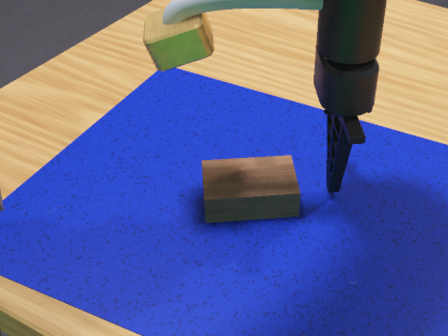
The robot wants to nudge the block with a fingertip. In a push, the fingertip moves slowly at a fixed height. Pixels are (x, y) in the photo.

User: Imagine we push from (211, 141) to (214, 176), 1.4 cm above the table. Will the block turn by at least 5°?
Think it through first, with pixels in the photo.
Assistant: In the photo, it goes mostly down.
The center of mass is at (249, 188).
The push's line passes left of the center of mass.
Pushing down, left of the center of mass, turns it counterclockwise.
Answer: Yes
